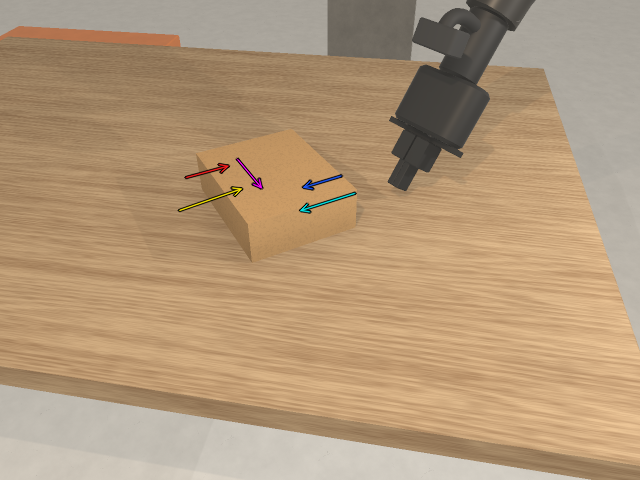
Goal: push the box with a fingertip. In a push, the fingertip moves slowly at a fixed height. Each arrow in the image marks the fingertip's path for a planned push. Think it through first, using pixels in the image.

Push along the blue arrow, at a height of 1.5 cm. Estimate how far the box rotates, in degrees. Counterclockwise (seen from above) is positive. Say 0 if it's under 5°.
Center of mass: (273, 189)
Path: (341, 176) to (303, 187)
Looking along the push, its line passes 0.1 cm left of the center of mass.
That leaves almost no lever to turn it.
Answer: 0
